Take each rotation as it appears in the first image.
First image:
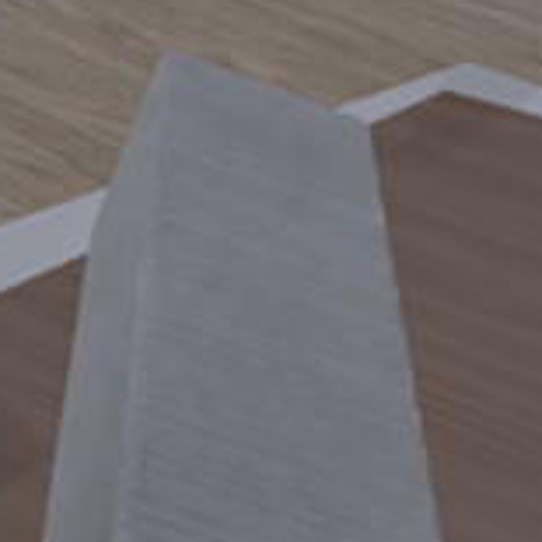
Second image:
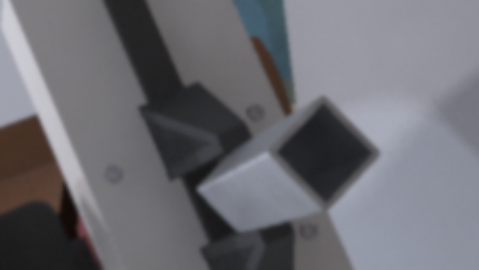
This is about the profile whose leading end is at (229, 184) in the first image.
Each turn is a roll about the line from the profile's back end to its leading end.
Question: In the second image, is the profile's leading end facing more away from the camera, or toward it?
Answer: Toward
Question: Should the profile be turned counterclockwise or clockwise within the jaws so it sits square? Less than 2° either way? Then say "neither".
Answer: Counterclockwise
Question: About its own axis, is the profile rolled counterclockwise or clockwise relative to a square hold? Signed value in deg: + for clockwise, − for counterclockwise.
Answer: +21.0
